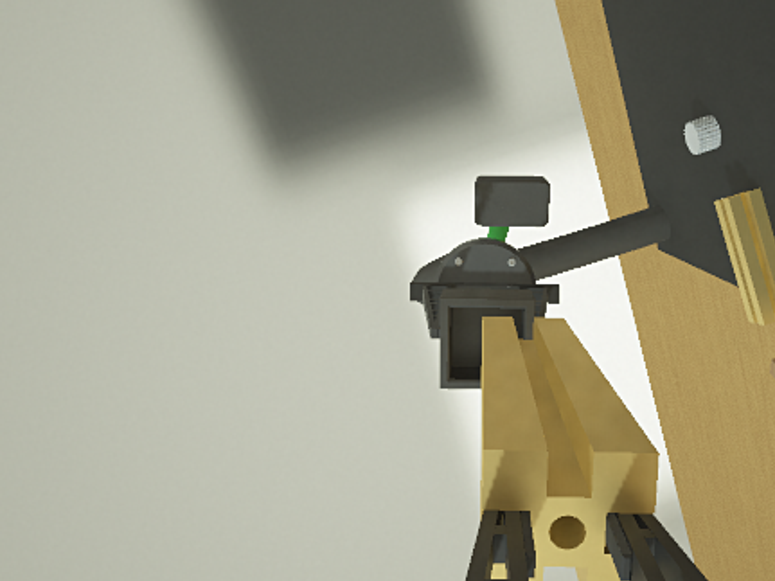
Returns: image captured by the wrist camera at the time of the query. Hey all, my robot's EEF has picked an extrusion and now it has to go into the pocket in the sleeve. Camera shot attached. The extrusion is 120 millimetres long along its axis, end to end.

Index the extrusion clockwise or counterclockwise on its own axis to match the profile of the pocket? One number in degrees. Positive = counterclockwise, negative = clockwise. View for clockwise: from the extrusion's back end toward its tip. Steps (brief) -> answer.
Across its tip, its midline runs from [481, 356] to [562, 357]
Matched to the pocket, that would run from [481, 356] to [562, 357]
So it's rolled about 0°
So: 0
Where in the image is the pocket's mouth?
[486, 344]
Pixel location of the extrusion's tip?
[521, 356]
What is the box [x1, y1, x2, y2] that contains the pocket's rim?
[449, 307, 524, 381]
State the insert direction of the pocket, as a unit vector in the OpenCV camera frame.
[0.02, -0.17, 0.98]
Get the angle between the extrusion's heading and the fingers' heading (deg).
0°
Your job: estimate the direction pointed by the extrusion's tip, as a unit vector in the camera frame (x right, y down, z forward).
[0.02, -0.17, 0.98]
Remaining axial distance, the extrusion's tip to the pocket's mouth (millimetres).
Hard to tell when looking along the axis: roughly 9 to 35 mm. A side view would help.
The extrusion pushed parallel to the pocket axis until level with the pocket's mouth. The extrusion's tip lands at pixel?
[518, 342]
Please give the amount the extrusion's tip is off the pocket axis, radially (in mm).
13.0 mm
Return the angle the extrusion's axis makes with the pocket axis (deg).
0°
